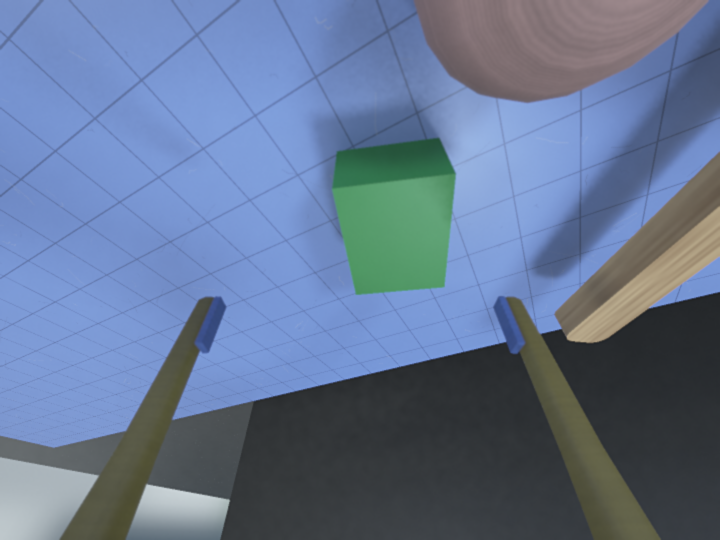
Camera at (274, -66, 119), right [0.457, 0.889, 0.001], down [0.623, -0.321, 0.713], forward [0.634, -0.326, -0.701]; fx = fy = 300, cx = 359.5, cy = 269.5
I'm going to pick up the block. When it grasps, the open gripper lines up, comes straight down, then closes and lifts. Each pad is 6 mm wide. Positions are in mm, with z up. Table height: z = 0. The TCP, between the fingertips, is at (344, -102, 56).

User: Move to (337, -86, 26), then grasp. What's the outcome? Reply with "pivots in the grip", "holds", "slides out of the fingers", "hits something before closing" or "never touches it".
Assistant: holds

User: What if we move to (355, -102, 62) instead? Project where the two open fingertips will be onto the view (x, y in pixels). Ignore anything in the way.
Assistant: (242, 330) and (505, 330)

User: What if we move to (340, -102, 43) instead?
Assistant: (227, 264) and (481, 264)
